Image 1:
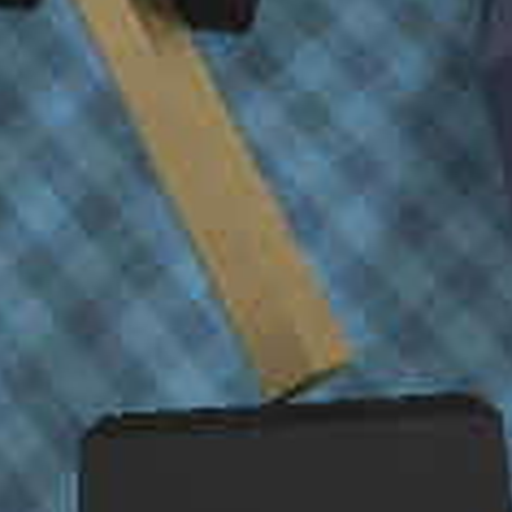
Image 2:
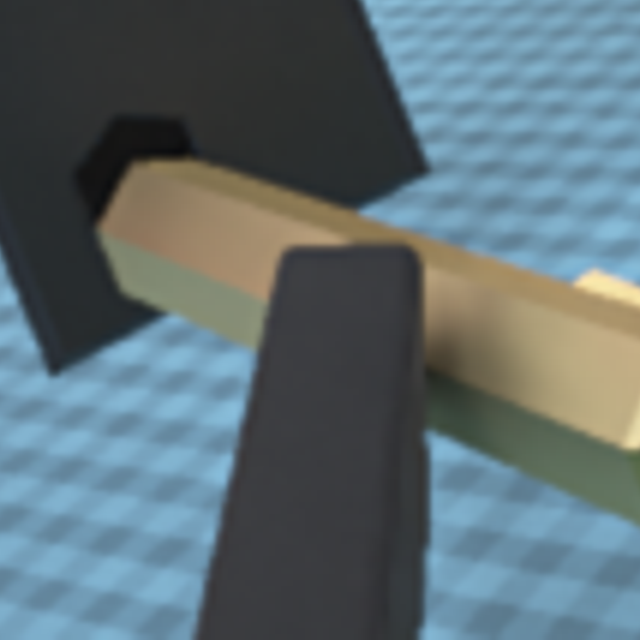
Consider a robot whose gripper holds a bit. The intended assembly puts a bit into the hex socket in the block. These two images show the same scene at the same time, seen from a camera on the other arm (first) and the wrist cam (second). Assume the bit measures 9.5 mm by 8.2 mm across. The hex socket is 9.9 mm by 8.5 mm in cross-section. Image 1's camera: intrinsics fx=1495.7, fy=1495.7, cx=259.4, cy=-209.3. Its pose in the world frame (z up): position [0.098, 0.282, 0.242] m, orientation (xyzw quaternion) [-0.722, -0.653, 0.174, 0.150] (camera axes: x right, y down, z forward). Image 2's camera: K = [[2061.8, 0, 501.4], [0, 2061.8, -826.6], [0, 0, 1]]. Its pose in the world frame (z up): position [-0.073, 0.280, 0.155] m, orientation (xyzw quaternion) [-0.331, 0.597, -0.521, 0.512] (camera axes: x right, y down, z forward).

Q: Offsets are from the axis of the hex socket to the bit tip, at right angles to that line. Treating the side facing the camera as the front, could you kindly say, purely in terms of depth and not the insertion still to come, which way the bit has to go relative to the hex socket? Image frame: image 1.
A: Toward the front
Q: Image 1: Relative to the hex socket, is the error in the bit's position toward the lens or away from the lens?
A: Away from the lens
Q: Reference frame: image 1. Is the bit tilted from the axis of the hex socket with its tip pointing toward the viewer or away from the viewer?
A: away
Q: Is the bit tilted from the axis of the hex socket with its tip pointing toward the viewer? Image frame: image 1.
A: no
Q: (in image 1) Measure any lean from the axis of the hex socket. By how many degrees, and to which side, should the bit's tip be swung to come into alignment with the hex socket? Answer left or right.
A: 23 degrees, left
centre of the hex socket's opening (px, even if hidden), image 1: (318, 435)
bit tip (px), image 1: (313, 388)
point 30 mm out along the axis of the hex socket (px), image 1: (292, 101)
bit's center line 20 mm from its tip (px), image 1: (213, 187)
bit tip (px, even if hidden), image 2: (154, 223)
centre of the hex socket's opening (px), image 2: (141, 181)
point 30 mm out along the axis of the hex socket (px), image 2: (183, 376)
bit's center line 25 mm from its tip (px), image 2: (337, 294)
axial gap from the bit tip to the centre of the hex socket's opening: 4.1 mm
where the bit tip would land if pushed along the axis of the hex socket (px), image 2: (149, 200)
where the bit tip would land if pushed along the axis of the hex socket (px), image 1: (316, 437)
